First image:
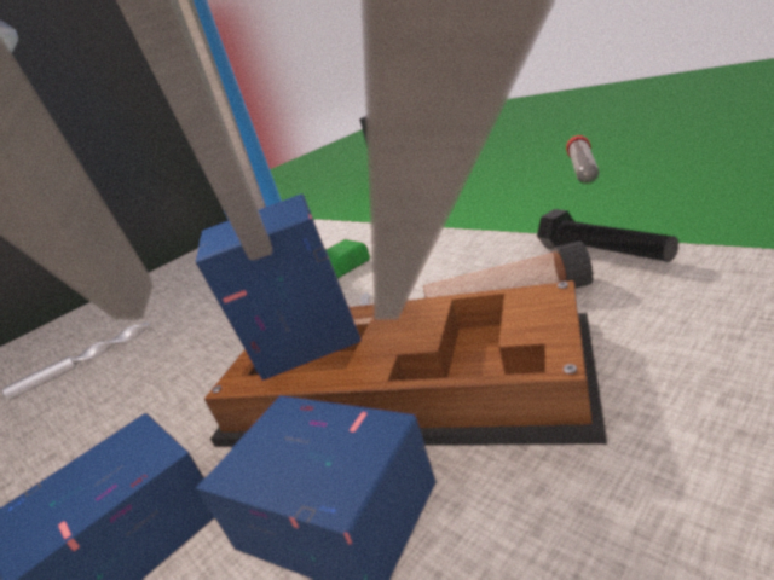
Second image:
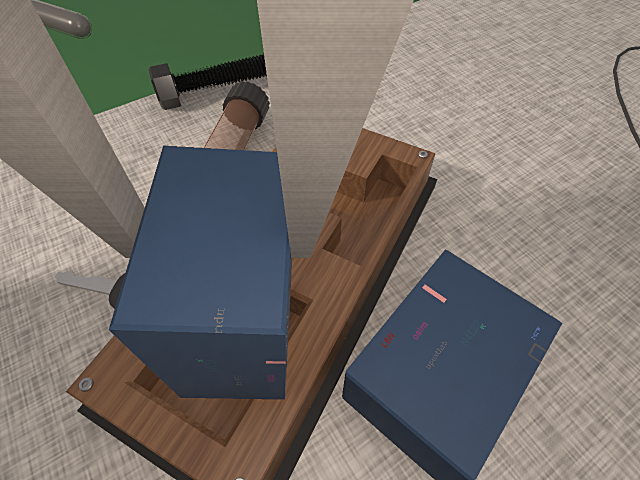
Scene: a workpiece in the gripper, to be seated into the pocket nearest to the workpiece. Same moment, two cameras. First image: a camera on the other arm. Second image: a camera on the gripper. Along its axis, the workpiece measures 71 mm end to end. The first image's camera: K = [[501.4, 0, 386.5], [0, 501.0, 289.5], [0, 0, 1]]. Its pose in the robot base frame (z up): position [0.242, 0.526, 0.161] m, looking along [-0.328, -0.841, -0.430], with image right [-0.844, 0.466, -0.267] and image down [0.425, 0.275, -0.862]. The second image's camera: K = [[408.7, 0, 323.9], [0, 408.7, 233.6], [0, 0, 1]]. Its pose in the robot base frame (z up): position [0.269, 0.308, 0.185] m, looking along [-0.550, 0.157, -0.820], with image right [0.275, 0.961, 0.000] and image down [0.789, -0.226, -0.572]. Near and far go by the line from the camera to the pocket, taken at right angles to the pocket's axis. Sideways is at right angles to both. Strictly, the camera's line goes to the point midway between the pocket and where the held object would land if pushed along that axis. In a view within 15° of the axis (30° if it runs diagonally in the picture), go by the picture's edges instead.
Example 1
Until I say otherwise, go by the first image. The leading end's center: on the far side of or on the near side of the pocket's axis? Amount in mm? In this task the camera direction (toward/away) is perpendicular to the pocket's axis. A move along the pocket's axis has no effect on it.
7.9 mm to the near side
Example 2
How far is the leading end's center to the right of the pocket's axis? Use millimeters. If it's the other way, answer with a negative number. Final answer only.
1.3
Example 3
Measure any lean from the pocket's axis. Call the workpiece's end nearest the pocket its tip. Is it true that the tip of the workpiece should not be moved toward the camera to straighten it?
No
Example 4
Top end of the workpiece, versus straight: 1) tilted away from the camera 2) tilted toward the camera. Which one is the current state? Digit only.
2
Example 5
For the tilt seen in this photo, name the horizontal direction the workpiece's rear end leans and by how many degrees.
Left, 3°
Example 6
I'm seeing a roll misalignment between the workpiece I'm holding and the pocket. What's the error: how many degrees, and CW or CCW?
28° CCW
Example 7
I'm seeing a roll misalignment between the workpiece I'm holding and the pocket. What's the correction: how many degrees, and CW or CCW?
28° CW
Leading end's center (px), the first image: (309, 342)
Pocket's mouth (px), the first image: (307, 346)
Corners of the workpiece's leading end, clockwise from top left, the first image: (263, 342), (348, 309), (359, 342), (264, 380)
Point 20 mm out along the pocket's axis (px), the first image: (295, 315)
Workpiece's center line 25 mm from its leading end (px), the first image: (290, 304)
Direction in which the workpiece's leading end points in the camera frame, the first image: [0.28, 0.81, 0.51]
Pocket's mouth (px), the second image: (224, 338)
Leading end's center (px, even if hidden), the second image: (241, 327)
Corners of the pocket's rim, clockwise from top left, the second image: (224, 261), (307, 301), (224, 438), (131, 379)
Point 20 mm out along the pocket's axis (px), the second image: (212, 318)
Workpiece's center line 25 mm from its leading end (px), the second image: (235, 301)
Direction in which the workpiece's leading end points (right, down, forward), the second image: [-0.08, 0.54, 0.84]
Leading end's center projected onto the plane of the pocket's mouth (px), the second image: (244, 333)
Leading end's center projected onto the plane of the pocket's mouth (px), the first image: (312, 351)
